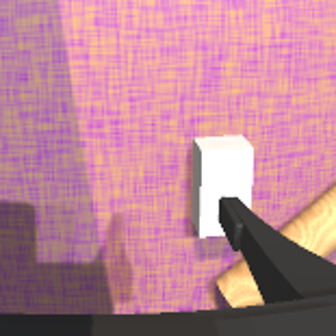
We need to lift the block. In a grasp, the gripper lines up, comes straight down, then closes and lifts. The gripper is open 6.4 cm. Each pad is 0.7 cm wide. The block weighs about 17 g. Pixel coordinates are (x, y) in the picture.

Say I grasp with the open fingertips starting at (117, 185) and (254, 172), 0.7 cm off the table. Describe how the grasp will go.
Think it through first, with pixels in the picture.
Way in: clear.
The fingers overlap it by 1.3 cm from their tips.
Width at the pads: 2.3 cm
Once gripped, the pads press on it about 5° from head-on.
Weight: about 17 g
Center of mass: (221, 185), 0.3 cm horizontally from the middle of where it's gripped
The pads can hold that.
Answer: It's held firmly, and lifts cleanly.
